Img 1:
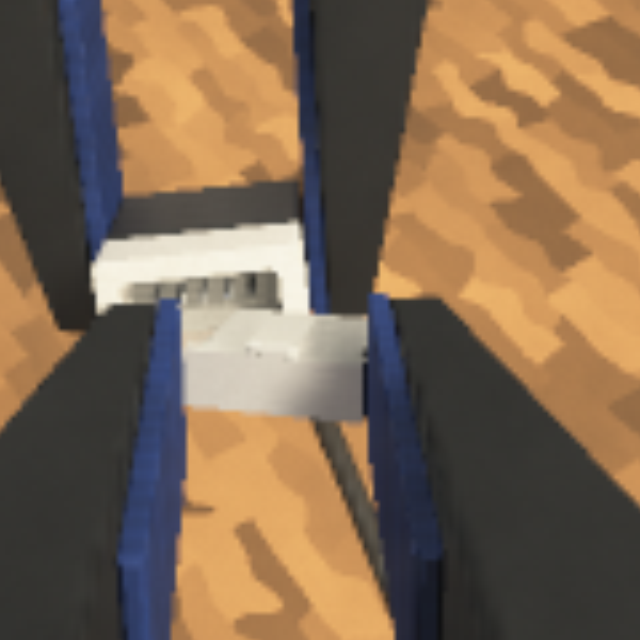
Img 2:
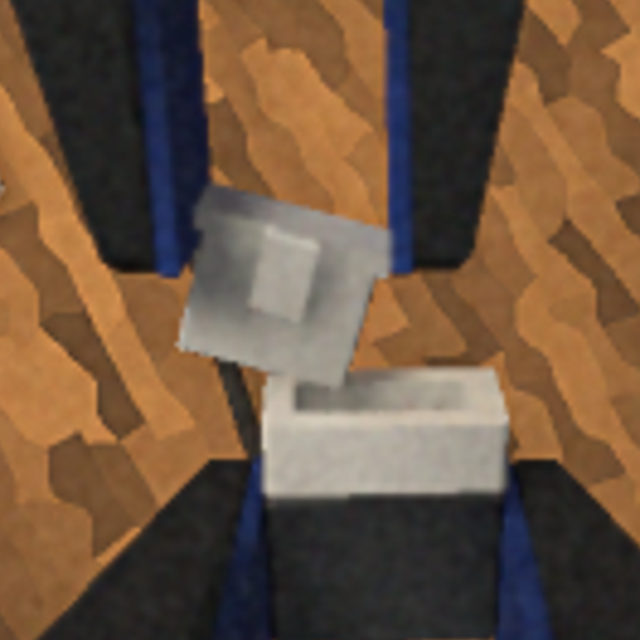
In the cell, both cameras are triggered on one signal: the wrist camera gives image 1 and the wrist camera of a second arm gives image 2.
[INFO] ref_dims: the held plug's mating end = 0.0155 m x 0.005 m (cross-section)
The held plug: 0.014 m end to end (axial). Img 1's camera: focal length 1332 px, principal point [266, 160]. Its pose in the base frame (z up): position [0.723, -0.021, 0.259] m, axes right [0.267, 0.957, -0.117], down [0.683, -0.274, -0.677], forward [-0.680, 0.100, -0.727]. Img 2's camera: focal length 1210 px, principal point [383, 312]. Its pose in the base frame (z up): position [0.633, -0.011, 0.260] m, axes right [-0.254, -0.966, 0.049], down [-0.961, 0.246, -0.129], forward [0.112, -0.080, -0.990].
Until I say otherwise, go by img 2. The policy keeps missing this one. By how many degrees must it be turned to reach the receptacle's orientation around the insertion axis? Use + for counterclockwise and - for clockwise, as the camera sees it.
5°

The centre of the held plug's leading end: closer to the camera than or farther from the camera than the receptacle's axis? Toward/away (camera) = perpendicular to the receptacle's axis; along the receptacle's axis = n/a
Farther

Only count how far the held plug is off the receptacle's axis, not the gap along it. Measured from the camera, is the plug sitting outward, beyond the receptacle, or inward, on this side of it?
Outward

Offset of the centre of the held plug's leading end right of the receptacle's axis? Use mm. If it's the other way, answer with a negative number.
-11

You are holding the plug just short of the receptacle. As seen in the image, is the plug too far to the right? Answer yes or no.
No

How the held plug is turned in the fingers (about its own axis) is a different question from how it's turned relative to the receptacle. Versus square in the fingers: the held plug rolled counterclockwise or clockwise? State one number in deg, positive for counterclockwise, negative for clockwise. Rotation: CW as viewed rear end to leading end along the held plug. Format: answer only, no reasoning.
-1

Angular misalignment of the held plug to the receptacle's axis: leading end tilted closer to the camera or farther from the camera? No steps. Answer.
Farther

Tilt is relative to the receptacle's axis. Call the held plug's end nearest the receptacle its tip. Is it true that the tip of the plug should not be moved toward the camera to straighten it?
No
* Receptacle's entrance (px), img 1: [201, 303]
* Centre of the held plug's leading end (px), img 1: [311, 336]
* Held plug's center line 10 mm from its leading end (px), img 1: [283, 370]
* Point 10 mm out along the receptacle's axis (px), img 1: [193, 343]
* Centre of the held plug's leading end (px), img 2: [263, 357]
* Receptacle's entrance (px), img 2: [383, 396]
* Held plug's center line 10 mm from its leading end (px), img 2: [288, 262]
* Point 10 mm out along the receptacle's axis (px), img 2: [384, 293]
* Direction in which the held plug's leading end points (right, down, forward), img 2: [-0.26, 0.84, 0.47]
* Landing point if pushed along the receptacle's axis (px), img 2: [264, 379]
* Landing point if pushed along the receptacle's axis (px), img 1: [311, 327]

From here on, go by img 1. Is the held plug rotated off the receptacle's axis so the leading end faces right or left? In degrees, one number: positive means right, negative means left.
16

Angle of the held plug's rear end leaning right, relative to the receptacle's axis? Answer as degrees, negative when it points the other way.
-16
